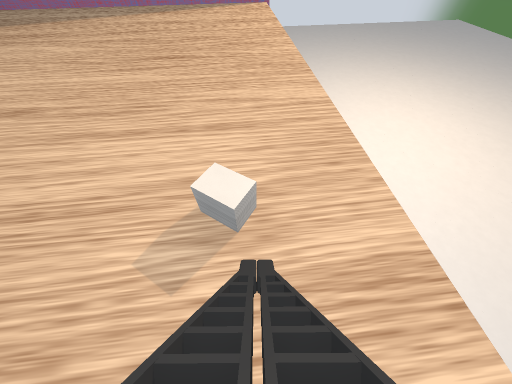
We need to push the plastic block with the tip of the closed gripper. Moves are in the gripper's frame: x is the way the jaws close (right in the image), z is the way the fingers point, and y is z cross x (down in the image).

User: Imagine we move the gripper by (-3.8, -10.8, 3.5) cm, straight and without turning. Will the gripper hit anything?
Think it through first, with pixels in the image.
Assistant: Path of the gripper's tip: (256, 267) to (207, 115)
Height above the table: 2.0 cm to 6.4 cm
After 3.6 cm, a finger hits the plastic block at (234, 209).
Answer: Yes.

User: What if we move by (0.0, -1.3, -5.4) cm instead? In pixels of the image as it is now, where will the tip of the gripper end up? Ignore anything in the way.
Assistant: (257, 295)

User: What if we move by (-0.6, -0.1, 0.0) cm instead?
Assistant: (246, 265)

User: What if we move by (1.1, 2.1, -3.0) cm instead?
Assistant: (279, 334)
